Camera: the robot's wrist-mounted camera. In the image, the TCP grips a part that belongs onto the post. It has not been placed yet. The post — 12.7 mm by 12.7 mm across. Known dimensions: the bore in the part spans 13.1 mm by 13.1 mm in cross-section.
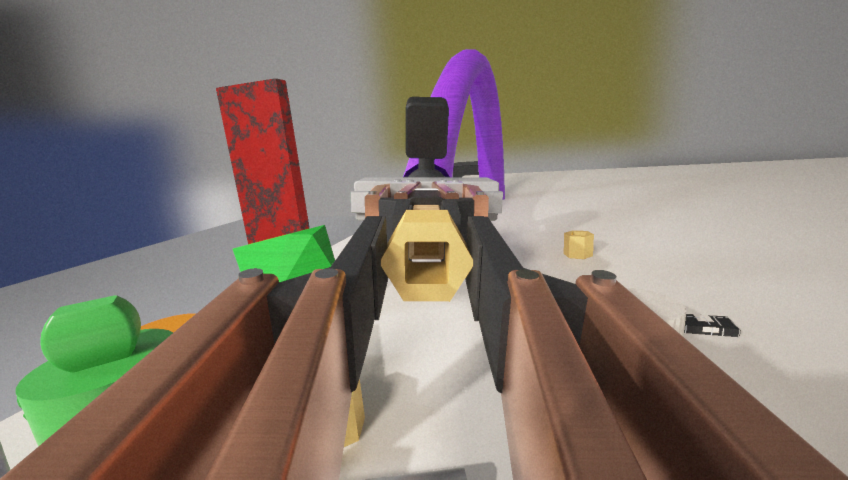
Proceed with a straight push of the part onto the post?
Yes. It's lined up and straight, so guide it straight on.

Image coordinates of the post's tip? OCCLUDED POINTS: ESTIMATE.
[426, 243]

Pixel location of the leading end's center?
[426, 243]

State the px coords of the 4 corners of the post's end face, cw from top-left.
[411, 229], [441, 229], [440, 258], [411, 257]

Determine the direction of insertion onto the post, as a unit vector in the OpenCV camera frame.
[0.01, -0.23, 0.97]

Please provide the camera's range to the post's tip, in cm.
13.1 cm

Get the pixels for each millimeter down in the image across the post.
2.7

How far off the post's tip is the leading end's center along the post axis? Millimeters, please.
Unclear from nearly end-on: probably 0 to 5 mm. A side view would settle it.

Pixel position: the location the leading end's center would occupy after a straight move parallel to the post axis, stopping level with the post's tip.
[426, 243]
